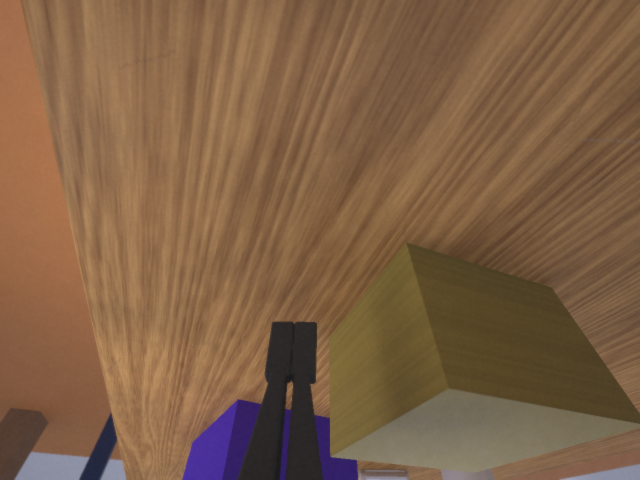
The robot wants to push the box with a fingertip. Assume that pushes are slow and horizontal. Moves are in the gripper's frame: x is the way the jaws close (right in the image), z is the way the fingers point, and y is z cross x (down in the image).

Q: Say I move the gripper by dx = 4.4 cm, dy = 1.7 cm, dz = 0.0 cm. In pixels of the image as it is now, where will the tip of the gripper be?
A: (393, 347)

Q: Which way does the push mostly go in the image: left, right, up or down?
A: right

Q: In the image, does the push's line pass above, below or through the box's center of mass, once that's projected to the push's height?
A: Through it

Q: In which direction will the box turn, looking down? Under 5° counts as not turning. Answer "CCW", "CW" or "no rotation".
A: no rotation
